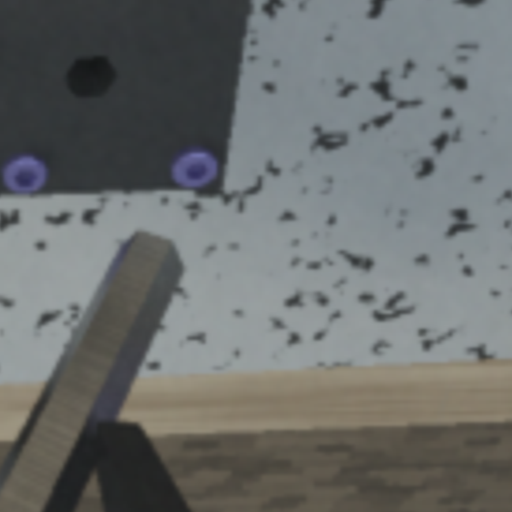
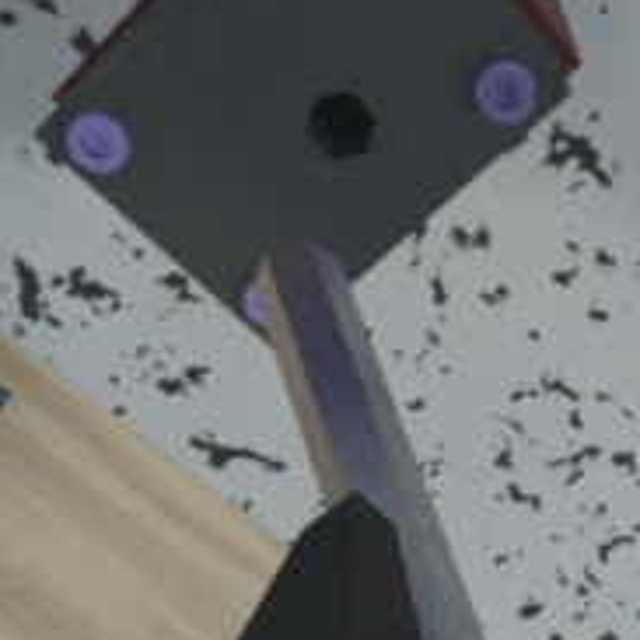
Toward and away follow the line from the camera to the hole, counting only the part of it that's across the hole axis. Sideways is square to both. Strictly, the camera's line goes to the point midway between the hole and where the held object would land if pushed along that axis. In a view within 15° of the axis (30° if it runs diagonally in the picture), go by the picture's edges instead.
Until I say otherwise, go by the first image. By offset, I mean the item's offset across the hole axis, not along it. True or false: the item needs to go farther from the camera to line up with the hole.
True
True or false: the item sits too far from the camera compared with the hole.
False
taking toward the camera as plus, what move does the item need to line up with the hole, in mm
-2 mm
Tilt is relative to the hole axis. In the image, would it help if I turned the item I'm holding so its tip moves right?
No
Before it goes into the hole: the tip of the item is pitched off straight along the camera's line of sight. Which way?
Away from the lens
